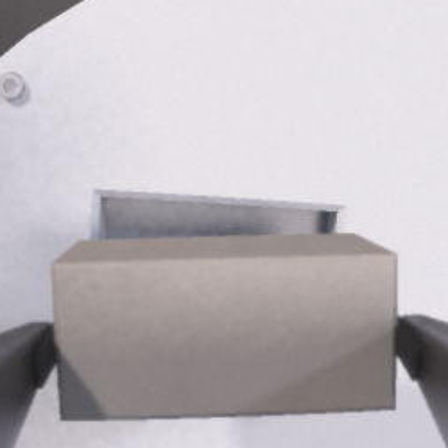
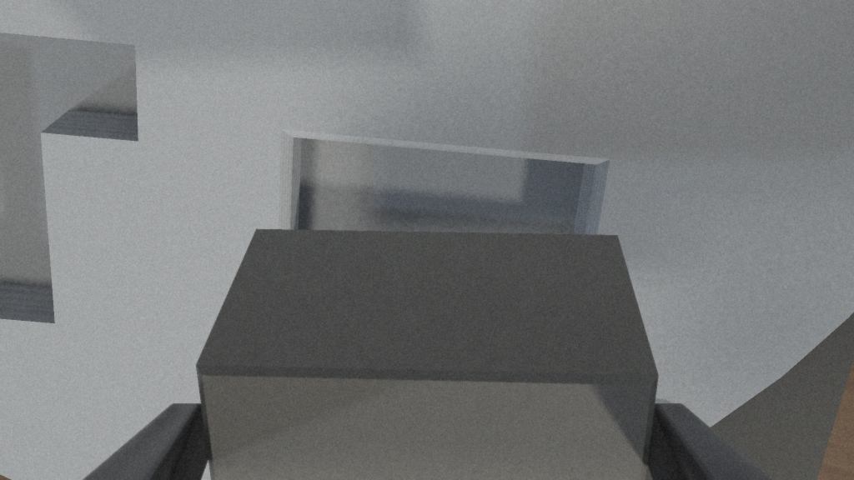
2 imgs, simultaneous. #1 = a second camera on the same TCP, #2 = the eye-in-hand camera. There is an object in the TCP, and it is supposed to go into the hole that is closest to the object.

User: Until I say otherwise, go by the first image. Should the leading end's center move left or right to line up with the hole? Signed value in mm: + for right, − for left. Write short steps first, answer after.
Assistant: Leading end at (218, 299), hole at (215, 262)
Gap along the axis ≈ 36.4 mm
Pushed straight in, it lands at (216, 267)
Its miss has a component of 0.9 px right
Scale that way ≈ 3.99 px/mm
Offset = 0.9 / 3.99 = 0.2 mm
So: -0.2

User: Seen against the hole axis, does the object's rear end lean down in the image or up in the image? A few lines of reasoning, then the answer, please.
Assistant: Leading end at (218, 299)
30 mm back along its center line: (225, 328)
If it were straight, that would be at (221, 337)
The difference has a component of 9.2 px up in the image
At about 5.5 px/mm, that's 9.2 / 5.5 = 1.7 mm
Its rear end leans asin(1.7 / 30) = 3° that way, so its leading end points down in the image
So: Up

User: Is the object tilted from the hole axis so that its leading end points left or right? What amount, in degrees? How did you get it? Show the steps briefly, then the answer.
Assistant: Leading end at (218, 299)
30 mm back along its center line: (225, 328)
If it were straight, that would be at (221, 337)
The difference has a component of 3.8 px right
At about 5.7 px/mm, that's 3.8 / 5.7 = 0.7 mm
Its rear end leans asin(0.7 / 30) = 1° that way, so its leading end points left
So: Left, 1 degree

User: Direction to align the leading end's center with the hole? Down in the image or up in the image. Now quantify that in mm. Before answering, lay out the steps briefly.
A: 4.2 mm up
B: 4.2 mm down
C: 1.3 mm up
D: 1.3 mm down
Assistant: Leading end at (218, 299), hole at (215, 262)
Gap along the axis ≈ 36.4 mm
Pushed straight in, it lands at (216, 267)
Its miss has a component of 4.9 px down in the image
Scale that way ≈ 3.92 px/mm
Offset = 4.9 / 3.92 = 1.3 mm
So: C

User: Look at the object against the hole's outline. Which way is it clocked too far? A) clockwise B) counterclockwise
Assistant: B

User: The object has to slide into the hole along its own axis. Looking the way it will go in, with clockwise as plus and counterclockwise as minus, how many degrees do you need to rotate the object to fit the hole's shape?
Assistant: +5°

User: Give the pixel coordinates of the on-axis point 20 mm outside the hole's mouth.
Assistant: (216, 278)

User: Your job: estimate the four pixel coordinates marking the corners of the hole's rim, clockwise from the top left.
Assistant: (99, 197), (338, 212), (328, 326), (95, 312)

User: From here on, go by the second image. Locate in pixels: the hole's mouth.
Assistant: (438, 223)

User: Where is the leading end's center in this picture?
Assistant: (435, 302)

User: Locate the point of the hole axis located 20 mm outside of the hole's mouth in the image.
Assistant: (437, 266)

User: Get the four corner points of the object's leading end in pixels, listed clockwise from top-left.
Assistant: (263, 231), (610, 237), (598, 368), (274, 361)

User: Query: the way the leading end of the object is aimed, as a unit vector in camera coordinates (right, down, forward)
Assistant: [0.04, -0.45, 0.89]

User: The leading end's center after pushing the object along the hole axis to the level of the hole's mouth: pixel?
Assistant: (437, 217)
